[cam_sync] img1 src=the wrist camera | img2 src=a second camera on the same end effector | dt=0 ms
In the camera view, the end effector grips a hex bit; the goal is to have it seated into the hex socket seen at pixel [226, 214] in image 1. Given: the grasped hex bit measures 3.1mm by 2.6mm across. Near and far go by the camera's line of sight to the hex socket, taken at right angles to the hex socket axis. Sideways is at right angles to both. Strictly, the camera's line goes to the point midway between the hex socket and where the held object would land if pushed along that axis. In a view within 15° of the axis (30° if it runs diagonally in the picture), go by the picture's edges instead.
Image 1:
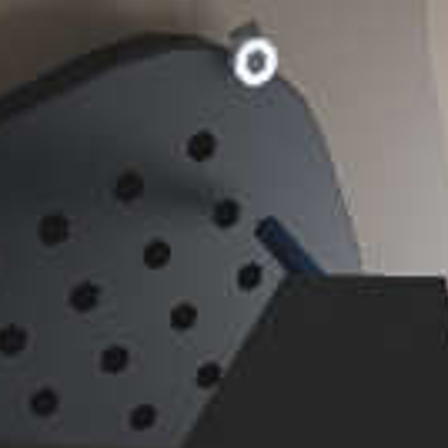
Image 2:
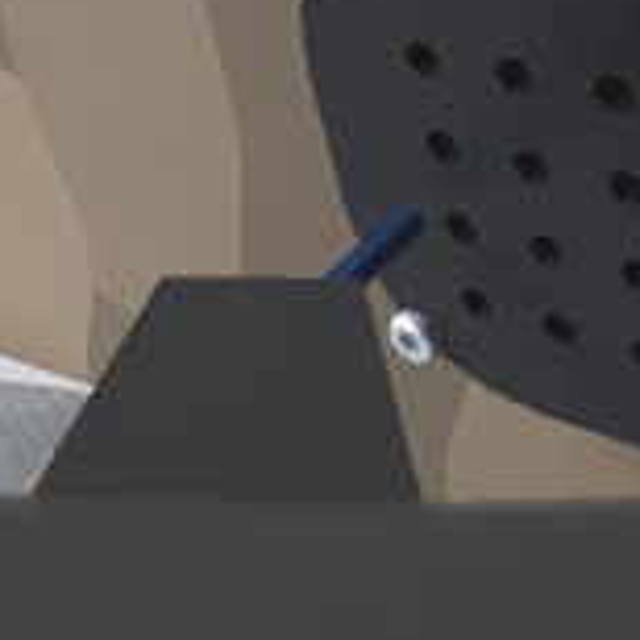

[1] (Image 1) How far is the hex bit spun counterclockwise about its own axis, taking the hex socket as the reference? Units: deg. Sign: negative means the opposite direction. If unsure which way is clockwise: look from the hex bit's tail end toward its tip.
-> -10
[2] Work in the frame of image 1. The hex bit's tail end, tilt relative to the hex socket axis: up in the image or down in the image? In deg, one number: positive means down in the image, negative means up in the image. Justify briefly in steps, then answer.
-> Tip at [266, 227]
10 mm back along its center line: [311, 279]
If it were straight, that would be at [321, 262]
The difference has a component of 19.7 px down in the image
At about 10.88 px/mm, that's 19.7 / 10.88 = 1.8 mm
Its tail end leans asin(1.8 / 10) = 10° that way, so its tip points up in the image
So: 10
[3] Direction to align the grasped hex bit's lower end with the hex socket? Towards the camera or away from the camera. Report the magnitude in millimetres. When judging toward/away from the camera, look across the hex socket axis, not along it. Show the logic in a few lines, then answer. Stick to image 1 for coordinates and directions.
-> Image 1: tip at [266, 227], hex socket at [226, 214]
Image 2: tip at [410, 219], hex socket at [460, 228]
Let g be the gap along the axis, d the offset away from image 1's camera, and s the offset downward in image 1
s ≈ -1.0 mm
In image 1 it looks 4.1 mm out along the axis: 0.56 g + 0.83 d + 0.01 s = 4.1
In image 2 it looks 2.3 mm out along the axis: 0.79 g - 0.14 d - 0.59 s = 2.3
Solving: g = 2.7 mm, d = 3.1 mm
So: towards, 3.1 mm
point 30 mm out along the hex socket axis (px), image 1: [407, 331]
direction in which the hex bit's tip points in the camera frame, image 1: [-0.53, -0.41, 0.74]
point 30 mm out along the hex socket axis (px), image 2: [206, 468]
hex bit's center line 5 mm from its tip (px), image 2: [378, 250]
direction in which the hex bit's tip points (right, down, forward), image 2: [0.53, -0.41, 0.74]
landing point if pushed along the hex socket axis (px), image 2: [431, 201]
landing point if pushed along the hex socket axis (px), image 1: [253, 219]
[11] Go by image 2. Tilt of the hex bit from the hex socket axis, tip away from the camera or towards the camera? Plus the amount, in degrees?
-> away, 10 degrees
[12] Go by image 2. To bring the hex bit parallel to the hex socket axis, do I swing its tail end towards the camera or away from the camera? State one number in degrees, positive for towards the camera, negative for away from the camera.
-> -10
